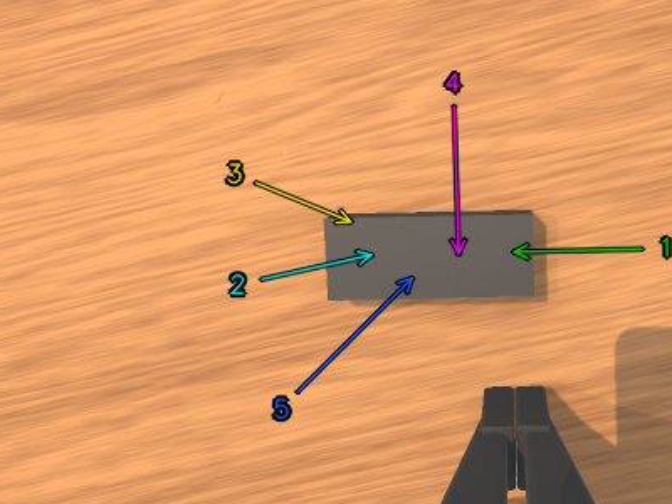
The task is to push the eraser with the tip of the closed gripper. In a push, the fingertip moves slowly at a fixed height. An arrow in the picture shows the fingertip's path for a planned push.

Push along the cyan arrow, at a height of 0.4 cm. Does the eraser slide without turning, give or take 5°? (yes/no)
yes
